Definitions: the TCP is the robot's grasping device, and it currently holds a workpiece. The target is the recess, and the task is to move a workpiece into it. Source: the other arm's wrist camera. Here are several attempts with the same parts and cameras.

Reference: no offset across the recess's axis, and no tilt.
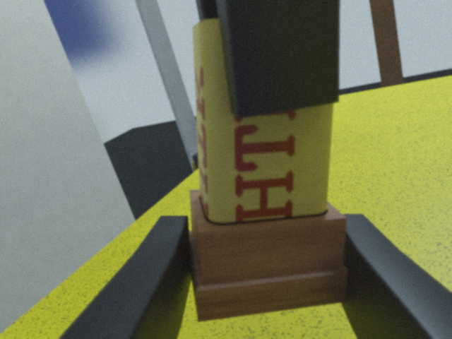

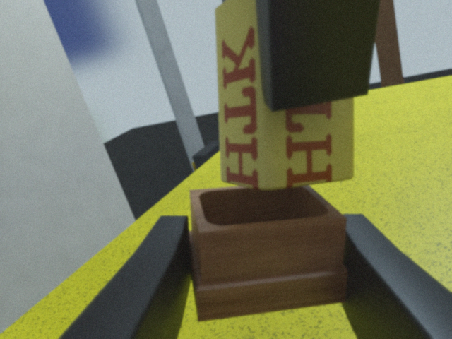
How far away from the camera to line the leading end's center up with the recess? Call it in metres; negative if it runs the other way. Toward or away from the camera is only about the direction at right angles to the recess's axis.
-0.0020
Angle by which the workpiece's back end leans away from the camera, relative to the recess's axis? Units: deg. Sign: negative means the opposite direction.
+12
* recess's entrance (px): [260, 202]
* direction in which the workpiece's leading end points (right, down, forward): [0.04, 0.99, 0.11]

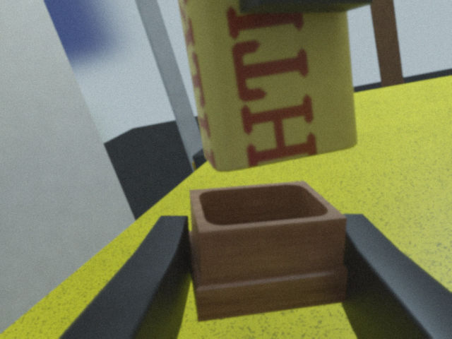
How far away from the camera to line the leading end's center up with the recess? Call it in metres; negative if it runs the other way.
+0.0113
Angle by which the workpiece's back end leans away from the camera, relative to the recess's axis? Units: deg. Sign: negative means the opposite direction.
+4
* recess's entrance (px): [260, 202]
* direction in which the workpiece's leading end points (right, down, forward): [0.16, 0.96, 0.22]

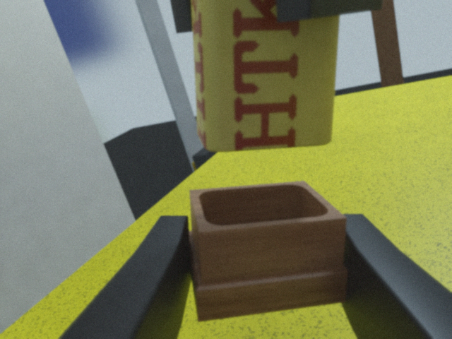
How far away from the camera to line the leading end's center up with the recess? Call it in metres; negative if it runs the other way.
0.0000
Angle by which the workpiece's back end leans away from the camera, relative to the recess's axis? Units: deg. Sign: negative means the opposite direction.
0
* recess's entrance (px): [260, 202]
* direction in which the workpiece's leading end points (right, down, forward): [0.02, 0.95, 0.31]

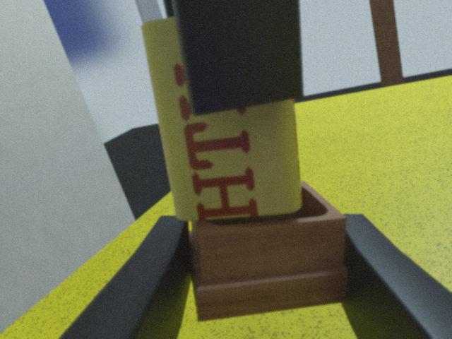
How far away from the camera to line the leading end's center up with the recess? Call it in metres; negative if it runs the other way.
+0.0029
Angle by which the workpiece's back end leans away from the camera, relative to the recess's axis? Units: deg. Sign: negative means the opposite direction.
0
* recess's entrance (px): [260, 202]
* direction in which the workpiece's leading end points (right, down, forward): [0.13, 0.95, 0.29]

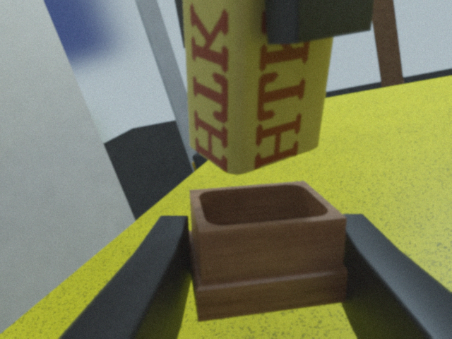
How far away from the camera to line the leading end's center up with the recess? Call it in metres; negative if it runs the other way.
-0.0061
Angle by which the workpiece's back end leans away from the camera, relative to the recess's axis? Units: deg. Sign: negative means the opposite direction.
-12
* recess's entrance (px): [260, 202]
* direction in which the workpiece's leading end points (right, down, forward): [0.00, 0.87, 0.50]

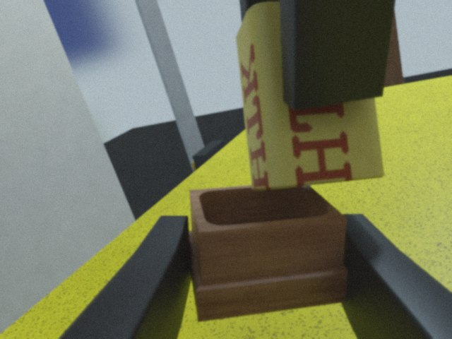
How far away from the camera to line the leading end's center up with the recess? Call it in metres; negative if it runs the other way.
-0.0037
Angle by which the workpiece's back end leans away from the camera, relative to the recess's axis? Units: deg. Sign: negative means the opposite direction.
+20
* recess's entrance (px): [260, 202]
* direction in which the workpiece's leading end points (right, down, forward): [0.10, 0.99, -0.05]

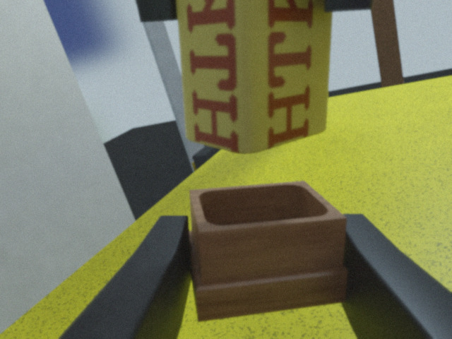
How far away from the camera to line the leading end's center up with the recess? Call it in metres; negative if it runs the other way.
+0.0027
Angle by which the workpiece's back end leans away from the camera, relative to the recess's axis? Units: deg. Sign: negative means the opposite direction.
-1
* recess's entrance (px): [260, 202]
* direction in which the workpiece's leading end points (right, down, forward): [0.04, 0.94, 0.33]
